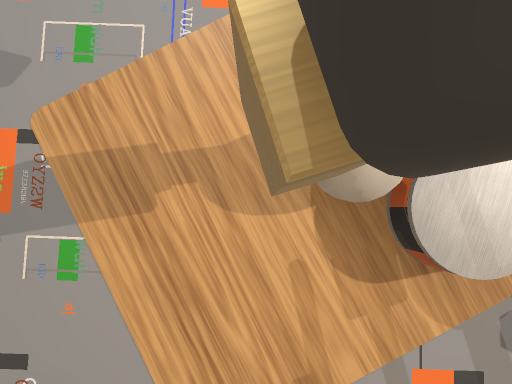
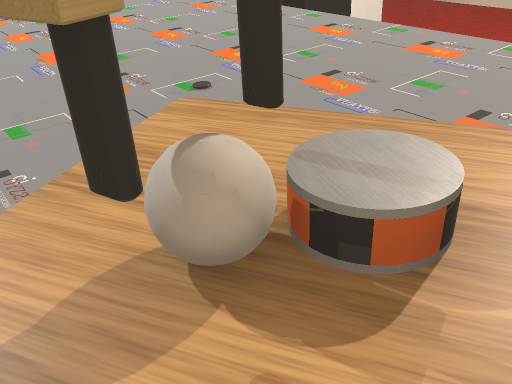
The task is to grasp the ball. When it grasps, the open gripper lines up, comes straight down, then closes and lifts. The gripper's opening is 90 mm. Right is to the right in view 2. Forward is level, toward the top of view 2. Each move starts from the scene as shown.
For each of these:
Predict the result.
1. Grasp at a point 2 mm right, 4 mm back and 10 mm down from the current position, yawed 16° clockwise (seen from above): It slips out of the fingers as they lift.
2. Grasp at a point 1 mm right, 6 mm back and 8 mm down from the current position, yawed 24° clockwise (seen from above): It slips out of the fingers as they lift.
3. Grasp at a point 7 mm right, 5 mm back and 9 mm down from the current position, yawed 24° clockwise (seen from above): It slips out of the fingers as they lift.
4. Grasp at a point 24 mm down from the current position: It's held firmly, and lifts cleanly.
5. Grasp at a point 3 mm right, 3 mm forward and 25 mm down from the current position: It's held firmly, and lifts cleanly.
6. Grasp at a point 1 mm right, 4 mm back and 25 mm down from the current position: It's held firmly, and lifts cleanly.
